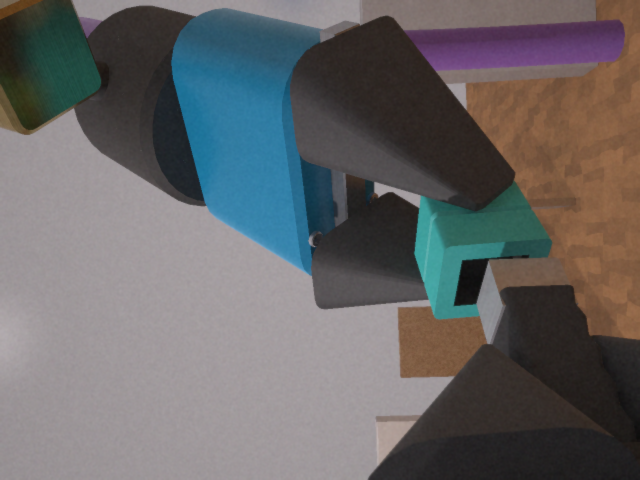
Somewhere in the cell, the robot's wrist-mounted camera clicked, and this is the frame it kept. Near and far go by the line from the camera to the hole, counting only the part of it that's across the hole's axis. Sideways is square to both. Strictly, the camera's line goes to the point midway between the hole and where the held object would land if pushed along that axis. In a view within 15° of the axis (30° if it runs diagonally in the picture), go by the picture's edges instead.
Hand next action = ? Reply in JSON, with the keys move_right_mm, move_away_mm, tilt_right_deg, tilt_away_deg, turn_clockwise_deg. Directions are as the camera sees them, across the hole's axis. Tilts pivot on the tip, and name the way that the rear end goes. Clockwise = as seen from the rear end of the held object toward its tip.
{"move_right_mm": -5.0, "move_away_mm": 1.5, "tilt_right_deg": 5, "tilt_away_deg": -3, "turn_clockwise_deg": 0}

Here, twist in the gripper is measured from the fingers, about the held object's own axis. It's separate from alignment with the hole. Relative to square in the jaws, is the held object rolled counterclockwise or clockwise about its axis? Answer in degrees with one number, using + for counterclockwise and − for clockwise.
0

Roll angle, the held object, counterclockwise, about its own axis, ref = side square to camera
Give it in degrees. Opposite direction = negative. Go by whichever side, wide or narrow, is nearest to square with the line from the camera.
-24
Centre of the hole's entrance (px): (490, 281)
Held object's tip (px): (514, 279)
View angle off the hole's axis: 49 degrees
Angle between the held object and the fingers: 31 degrees
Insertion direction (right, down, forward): [-0.06, -0.66, 0.75]
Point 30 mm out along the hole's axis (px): (540, 394)
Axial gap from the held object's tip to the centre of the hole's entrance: 3.5 mm
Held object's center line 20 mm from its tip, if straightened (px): (551, 353)
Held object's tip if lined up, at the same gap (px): (494, 292)
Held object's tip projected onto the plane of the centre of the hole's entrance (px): (509, 268)
